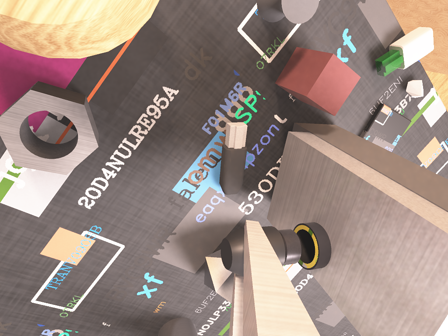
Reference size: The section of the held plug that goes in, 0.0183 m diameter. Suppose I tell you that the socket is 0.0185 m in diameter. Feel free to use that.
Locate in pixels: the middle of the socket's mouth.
(304, 246)

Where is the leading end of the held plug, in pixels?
(295, 245)

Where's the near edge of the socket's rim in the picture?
(314, 245)

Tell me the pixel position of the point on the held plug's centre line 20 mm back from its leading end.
(262, 249)

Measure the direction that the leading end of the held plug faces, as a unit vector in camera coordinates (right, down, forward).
[0.93, 0.00, 0.38]

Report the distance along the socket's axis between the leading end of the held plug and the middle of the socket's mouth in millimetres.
6 mm

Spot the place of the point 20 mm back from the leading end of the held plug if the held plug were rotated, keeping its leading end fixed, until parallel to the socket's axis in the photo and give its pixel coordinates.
(262, 249)

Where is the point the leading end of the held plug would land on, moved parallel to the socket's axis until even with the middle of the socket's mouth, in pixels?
(304, 244)

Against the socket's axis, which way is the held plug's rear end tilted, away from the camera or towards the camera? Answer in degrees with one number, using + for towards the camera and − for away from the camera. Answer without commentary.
0

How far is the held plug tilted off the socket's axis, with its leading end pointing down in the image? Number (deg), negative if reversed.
0

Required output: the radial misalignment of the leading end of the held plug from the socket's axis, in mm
1
